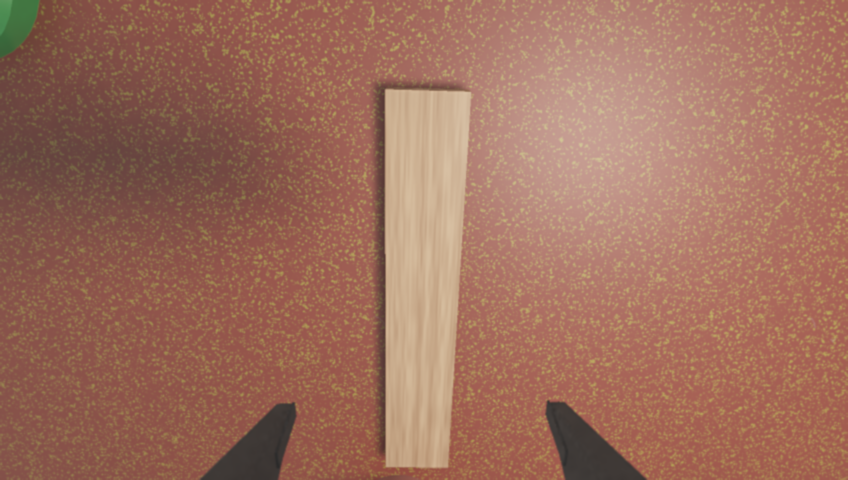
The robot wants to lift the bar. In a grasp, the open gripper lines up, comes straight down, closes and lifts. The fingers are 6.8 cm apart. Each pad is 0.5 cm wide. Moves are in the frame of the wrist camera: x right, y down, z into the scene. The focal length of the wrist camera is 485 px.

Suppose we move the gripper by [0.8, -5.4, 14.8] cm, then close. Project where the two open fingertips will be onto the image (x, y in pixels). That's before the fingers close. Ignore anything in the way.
[376, 226] and [494, 226]

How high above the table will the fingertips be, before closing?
0.6 cm

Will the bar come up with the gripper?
Yes.
